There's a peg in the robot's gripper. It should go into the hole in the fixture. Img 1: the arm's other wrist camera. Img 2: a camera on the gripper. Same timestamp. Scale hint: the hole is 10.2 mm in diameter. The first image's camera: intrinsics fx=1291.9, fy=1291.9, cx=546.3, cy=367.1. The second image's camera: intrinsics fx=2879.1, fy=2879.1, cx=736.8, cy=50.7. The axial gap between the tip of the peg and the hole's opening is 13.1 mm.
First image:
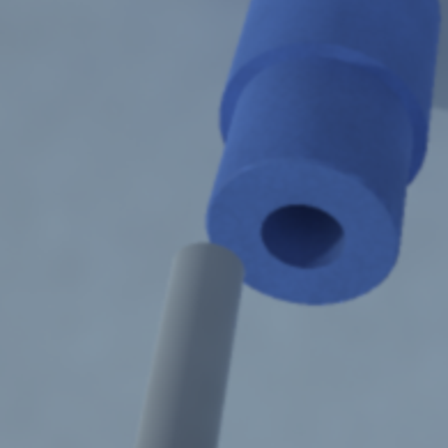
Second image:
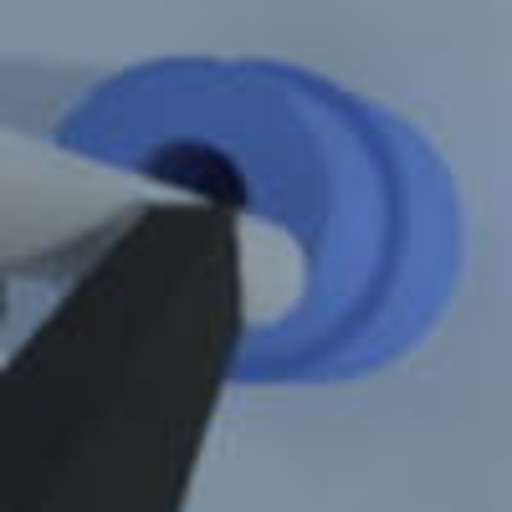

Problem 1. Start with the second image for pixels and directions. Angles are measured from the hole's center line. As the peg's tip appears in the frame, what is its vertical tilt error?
Tip tilted down

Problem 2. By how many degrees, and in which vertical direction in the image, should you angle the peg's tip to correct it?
2° up

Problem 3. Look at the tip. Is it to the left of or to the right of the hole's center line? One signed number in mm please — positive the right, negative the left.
+9

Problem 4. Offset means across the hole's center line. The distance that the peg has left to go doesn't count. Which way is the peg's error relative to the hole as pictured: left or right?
Right

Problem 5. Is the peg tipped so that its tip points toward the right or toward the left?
Its tip points toward the right.

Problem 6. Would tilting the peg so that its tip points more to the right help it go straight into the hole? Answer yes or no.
no

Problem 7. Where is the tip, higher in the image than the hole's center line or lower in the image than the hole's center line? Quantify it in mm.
Lower, 6 mm

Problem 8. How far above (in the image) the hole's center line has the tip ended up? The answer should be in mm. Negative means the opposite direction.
-6
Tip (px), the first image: x=208, y=268
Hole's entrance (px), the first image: x=303, y=237
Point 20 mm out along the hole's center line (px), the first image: x=279, y=356
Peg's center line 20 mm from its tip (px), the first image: x=183, y=409
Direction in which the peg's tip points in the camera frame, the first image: [-0.05, -0.75, 0.66]
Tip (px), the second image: x=252, y=273
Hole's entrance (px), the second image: x=183, y=205
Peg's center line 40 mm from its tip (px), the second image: x=63, y=220
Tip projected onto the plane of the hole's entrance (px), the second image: x=291, y=279
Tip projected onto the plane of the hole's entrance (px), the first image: x=228, y=193

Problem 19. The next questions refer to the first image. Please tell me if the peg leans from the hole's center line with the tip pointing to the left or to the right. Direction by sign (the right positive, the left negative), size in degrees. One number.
-3
